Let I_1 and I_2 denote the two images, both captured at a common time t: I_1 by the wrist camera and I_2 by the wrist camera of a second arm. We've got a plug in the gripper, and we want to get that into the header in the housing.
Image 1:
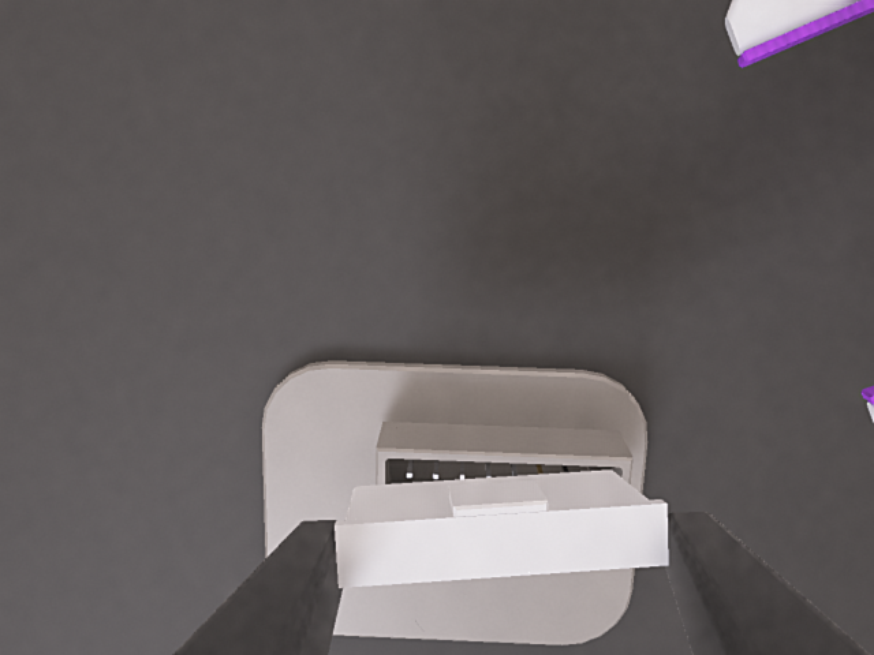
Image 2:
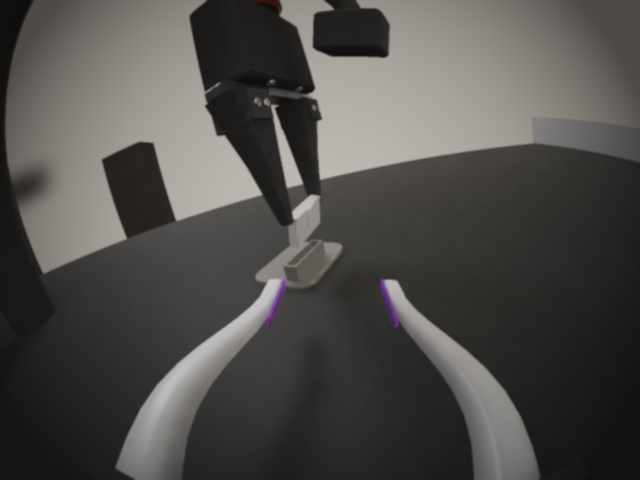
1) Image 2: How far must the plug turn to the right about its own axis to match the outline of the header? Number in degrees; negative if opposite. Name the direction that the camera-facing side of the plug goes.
-5
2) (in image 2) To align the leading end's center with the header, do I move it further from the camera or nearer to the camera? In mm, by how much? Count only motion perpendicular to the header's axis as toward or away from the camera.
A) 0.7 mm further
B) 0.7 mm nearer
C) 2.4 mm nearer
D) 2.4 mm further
B
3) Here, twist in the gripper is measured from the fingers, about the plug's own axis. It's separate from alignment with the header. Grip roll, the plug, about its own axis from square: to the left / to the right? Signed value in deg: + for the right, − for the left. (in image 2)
1
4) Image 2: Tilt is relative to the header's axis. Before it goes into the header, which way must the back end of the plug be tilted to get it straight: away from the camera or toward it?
The back end must be tilted 10° away from the camera.
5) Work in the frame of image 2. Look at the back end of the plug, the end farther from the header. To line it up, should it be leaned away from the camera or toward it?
Away
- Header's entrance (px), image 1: (502, 483)
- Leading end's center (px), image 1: (485, 501)
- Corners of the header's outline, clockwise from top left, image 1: (385, 458), (623, 467), (619, 508), (384, 498)
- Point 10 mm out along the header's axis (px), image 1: (505, 513)
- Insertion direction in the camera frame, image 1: [0.03, -0.26, 0.97]
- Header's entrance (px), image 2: (304, 252)
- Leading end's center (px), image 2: (306, 233)
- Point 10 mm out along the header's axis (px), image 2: (300, 239)
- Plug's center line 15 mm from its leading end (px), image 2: (304, 213)
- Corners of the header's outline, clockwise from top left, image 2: (285, 264), (312, 240), (320, 241), (294, 265)
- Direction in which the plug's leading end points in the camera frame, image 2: [0.03, 0.85, 0.52]
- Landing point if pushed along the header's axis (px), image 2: (310, 250)
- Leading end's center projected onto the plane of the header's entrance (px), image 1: (483, 463)
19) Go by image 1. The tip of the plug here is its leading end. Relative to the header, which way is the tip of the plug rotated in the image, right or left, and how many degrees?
Left, 5 degrees
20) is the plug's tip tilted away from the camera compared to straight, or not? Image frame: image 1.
yes
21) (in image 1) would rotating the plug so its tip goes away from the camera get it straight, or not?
no
